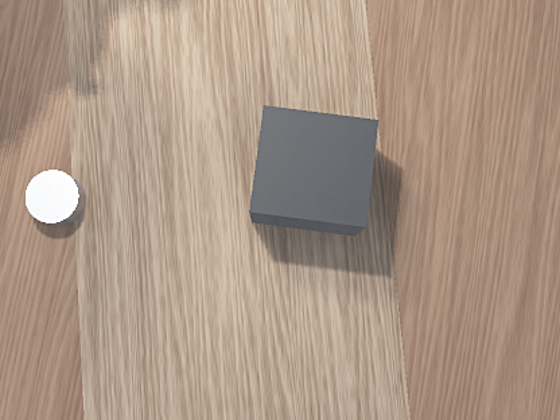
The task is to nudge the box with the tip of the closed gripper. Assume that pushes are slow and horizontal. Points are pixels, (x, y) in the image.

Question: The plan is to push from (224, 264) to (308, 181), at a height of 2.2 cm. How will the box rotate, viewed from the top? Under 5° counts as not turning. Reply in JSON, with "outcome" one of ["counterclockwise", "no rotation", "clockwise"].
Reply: {"outcome": "clockwise"}
